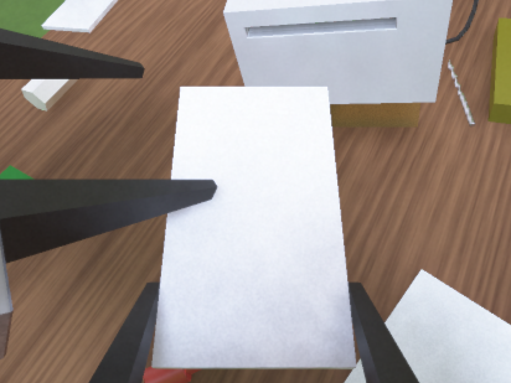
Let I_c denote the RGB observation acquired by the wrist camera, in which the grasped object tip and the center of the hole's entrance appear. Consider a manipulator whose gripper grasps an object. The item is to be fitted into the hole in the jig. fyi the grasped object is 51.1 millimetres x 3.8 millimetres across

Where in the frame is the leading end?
(254, 89)
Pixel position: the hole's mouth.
(317, 28)
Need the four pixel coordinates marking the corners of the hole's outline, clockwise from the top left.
(244, 28), (396, 18), (395, 28), (247, 37)
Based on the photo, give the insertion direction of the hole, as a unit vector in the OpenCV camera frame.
[0.16, -0.78, 0.61]
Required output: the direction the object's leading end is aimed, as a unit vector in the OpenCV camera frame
[0.00, -0.87, 0.50]
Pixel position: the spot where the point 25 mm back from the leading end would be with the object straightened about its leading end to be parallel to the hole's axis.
(241, 145)
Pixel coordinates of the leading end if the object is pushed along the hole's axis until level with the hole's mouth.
(261, 56)
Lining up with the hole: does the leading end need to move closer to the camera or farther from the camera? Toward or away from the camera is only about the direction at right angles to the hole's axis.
closer
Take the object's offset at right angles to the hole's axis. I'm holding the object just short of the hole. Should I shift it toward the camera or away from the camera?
I should shift it toward the camera.
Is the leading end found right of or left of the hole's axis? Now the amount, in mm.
18.3 mm left
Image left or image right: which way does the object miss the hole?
Image left
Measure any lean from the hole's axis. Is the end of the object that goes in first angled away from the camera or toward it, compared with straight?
toward
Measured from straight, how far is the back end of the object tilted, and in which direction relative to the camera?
7.2°, away from the camera
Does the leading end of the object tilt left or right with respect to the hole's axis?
left
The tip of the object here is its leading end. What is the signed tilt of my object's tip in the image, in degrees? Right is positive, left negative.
-9.6°
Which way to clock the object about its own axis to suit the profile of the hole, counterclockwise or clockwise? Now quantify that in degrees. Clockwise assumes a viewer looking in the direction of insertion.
12.1° counterclockwise
